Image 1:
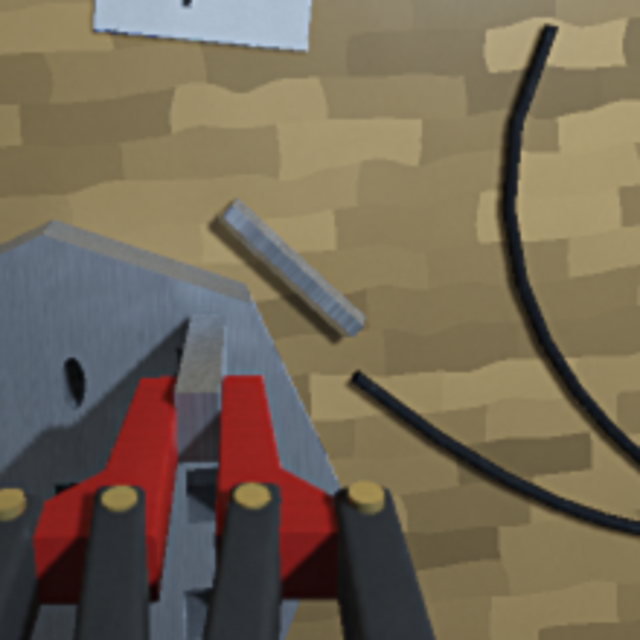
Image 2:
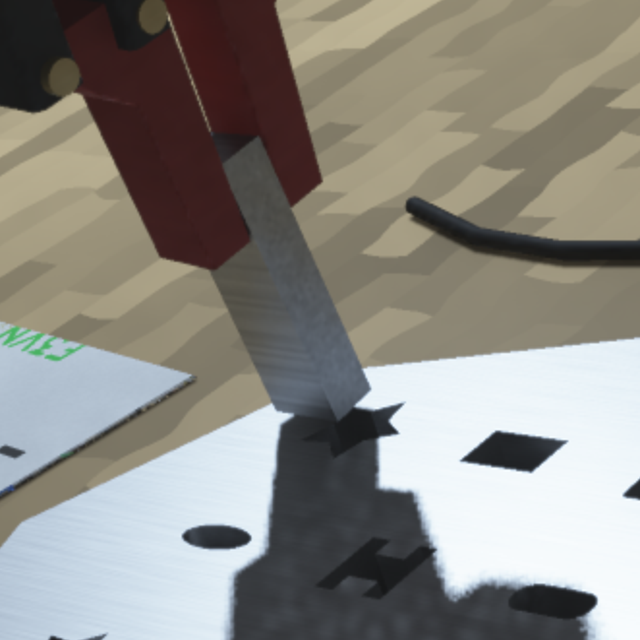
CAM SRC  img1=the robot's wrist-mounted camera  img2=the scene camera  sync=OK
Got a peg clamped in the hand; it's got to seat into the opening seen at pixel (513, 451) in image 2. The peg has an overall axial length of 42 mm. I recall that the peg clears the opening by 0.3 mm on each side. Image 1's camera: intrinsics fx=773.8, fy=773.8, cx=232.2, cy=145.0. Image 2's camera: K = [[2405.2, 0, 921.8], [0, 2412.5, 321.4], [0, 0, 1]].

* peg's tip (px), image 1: (209, 340)
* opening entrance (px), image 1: (204, 495)
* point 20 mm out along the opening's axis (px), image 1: (210, 548)
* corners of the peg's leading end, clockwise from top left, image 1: (191, 314), (225, 313), (227, 367), (193, 367)
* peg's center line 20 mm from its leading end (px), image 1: (205, 376)
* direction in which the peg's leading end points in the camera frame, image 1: [0.01, -0.10, 1.00]
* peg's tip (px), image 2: (324, 400)
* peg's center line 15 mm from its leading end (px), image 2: (283, 313)
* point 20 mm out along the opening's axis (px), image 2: (472, 319)
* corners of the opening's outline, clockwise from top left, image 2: (457, 461), (495, 430), (569, 440), (531, 473)
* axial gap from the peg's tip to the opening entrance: 1.8 mm
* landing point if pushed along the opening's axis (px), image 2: (327, 411)
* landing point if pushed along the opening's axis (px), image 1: (209, 337)
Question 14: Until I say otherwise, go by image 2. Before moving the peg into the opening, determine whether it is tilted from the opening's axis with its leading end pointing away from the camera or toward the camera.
away
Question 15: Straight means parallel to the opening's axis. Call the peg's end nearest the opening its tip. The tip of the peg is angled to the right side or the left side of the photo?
It is angled to the right side.
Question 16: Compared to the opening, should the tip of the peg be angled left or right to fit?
Left.
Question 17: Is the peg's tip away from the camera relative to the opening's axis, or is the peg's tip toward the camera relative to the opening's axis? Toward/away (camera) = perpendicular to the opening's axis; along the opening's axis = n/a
away
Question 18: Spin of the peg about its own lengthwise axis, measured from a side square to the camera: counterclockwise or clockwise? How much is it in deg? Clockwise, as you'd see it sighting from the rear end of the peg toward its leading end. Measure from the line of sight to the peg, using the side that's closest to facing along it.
36° counterclockwise
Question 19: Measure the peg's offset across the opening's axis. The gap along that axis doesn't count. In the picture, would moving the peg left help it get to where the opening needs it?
No
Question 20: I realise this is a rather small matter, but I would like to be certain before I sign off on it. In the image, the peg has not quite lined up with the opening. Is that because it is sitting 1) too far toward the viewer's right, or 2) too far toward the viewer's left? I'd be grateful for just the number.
2
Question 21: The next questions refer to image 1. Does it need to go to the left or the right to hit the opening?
left
